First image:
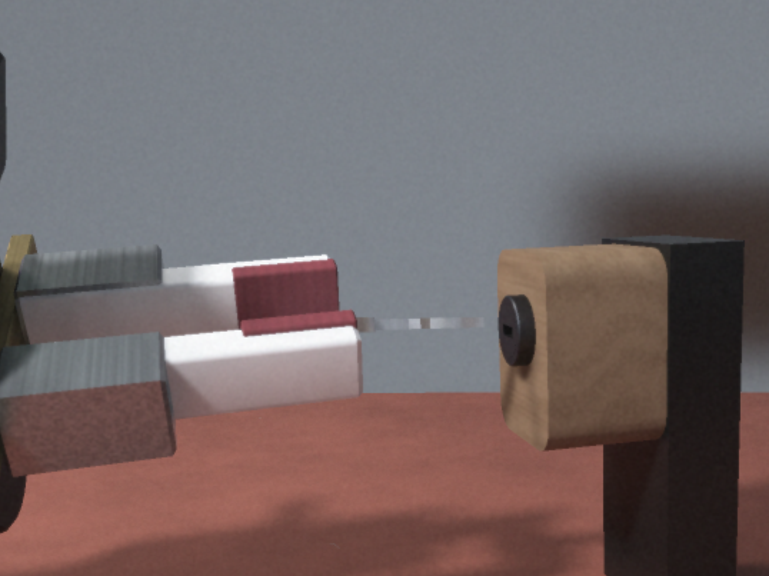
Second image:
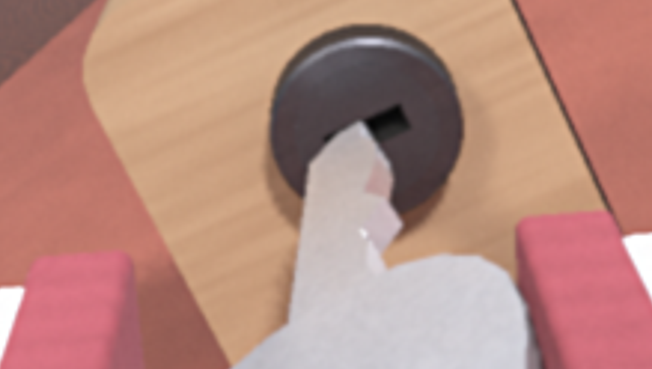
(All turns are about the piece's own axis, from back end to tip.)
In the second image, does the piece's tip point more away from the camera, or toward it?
away
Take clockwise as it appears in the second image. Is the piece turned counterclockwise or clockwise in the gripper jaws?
counterclockwise
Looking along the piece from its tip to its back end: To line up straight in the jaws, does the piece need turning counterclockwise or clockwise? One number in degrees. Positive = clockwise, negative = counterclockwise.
-29
